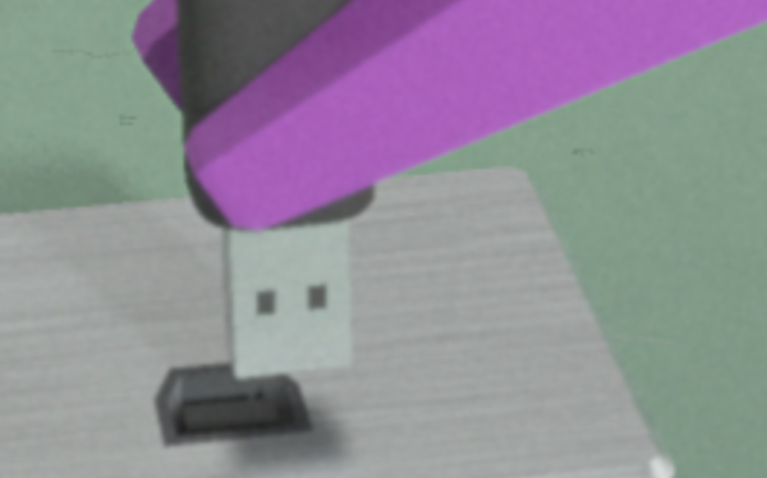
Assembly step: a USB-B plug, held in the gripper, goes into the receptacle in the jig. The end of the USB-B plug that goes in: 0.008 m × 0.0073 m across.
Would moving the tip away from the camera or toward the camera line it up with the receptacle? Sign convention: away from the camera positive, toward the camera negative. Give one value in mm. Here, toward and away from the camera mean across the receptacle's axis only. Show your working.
Tip at x=285, y=351, receptacle at x=229, y=400
Gap along the axis ≈ 3.5 mm
Pushed straight in, it lands at x=285, y=393
Its miss has a component of 6.2 px away from the camera
Scale that way ≈ 7.9 px/mm
Offset = 6.2 / 7.9 = 0.8 mm
So: -0.8
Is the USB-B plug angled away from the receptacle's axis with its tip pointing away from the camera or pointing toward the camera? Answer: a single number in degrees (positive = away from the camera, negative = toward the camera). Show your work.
If it were straight, the USB-B plug would be seen about 57° from end-on
It's seen about 63° from end-on
Its tail end leans 63 - 57 = 6° away from the camera, so its tip points toward the camera
So: -6
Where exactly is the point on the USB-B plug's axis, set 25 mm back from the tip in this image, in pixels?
x=272, y=13
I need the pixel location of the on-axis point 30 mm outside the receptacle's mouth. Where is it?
x=216, y=15
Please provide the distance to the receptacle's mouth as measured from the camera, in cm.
20.7 cm
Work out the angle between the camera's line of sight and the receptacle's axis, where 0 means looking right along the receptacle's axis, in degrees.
56°
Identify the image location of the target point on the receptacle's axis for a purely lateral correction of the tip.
x=227, y=359
